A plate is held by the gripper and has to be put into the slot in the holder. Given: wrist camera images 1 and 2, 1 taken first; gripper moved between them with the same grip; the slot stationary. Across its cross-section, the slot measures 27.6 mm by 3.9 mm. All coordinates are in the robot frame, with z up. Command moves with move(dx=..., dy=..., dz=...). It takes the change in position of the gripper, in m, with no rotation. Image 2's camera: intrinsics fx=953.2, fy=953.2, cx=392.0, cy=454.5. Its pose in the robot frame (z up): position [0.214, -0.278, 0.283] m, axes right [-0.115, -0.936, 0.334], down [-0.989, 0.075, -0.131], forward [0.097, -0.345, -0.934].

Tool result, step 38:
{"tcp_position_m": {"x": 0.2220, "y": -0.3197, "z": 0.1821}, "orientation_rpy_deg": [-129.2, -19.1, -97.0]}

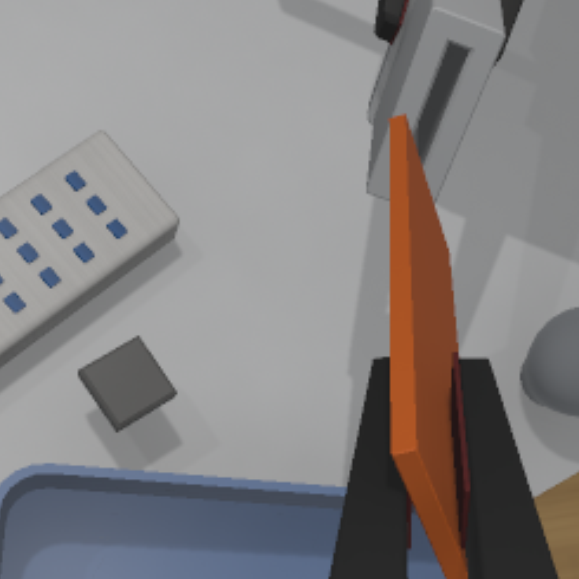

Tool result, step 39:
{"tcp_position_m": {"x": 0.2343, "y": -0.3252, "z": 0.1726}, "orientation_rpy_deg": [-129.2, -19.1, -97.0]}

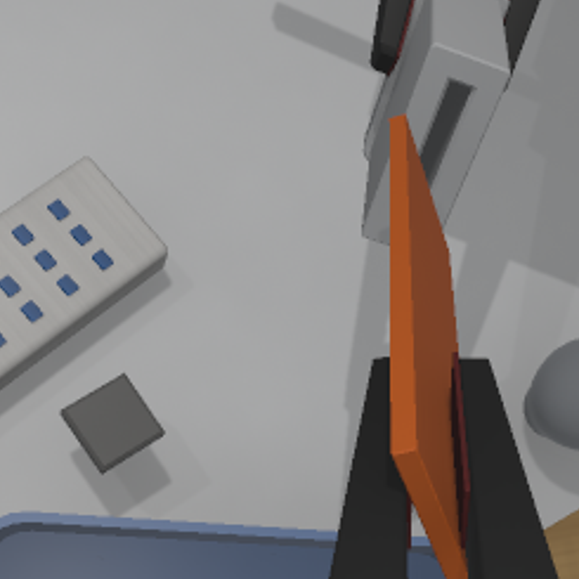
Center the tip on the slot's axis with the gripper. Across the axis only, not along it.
move(dx=0.0005, dy=-0.0013, dz=0.0015)
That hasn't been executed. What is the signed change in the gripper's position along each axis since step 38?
{"x": 0.0123, "y": -0.0055, "z": -0.0095}
